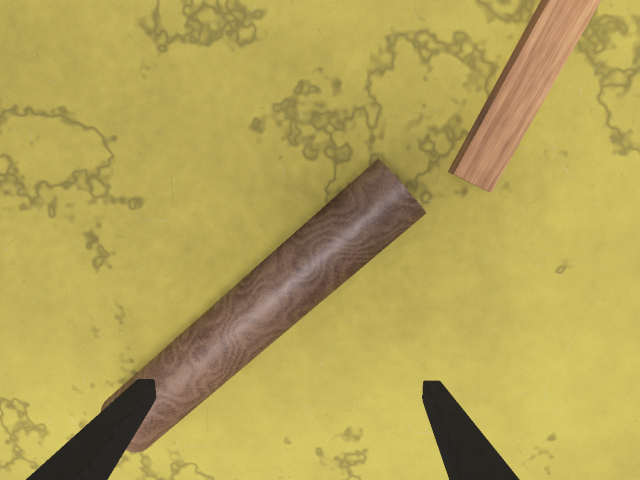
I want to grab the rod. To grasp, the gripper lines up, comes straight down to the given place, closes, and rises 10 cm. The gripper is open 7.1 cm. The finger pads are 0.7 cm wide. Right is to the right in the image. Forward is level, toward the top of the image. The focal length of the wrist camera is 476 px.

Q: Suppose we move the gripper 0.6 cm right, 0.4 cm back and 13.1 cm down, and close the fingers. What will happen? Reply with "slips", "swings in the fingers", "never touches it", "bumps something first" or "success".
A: slips

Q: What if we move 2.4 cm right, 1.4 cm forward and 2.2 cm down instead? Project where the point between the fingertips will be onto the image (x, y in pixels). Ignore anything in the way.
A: (373, 309)

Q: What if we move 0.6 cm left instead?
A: (265, 389)

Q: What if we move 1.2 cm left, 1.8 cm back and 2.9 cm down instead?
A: (261, 389)

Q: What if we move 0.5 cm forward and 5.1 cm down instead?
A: (299, 302)
